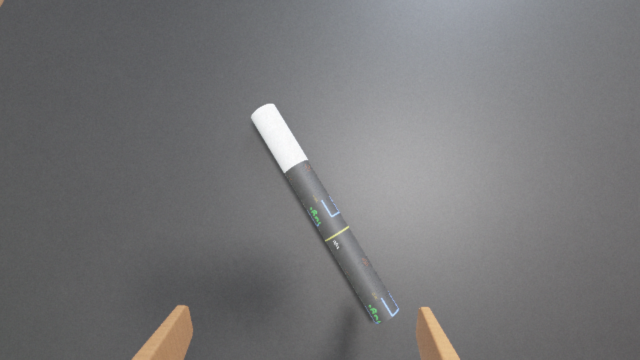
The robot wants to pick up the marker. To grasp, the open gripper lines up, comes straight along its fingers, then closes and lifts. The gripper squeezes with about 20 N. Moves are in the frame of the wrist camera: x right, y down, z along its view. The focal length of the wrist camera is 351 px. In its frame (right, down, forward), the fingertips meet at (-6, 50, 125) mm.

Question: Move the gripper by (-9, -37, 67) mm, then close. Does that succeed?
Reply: No
